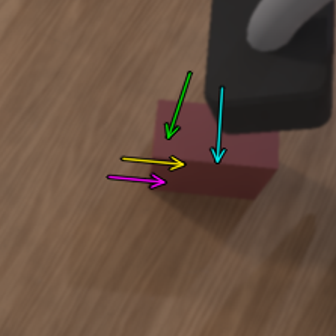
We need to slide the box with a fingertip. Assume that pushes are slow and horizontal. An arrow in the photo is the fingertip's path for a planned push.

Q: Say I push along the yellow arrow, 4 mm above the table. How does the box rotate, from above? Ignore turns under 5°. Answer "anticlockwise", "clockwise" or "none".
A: none
